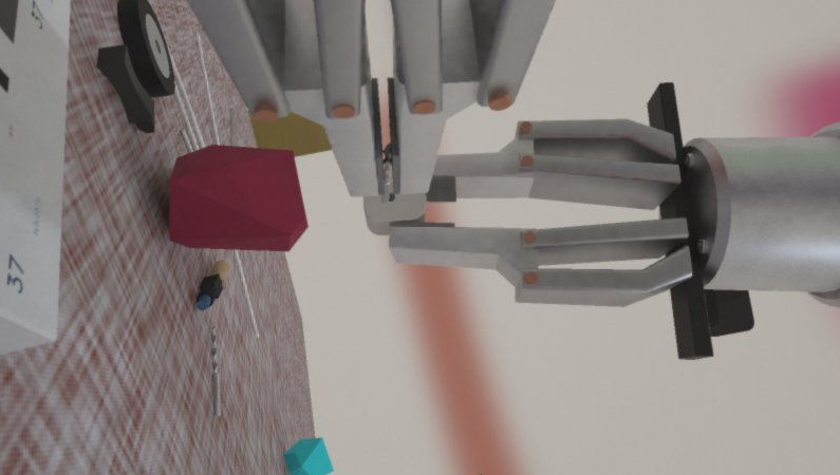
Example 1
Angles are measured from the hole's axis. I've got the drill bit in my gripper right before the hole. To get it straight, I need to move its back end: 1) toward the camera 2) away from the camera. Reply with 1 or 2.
2
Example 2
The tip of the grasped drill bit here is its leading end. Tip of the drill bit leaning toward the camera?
No
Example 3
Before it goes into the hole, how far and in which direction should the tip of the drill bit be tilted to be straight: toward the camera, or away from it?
6° toward the camera
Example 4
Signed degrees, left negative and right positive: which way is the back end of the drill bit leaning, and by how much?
+2°
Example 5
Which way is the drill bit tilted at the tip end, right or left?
Left
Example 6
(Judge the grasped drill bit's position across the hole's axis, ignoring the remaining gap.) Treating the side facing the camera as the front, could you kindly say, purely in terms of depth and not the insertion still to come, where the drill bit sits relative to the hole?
In front of it
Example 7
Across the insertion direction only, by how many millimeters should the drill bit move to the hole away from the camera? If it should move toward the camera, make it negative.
+5 mm
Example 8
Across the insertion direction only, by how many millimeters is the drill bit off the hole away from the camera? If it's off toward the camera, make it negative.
-5 mm
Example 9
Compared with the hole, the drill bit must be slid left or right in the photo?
Right
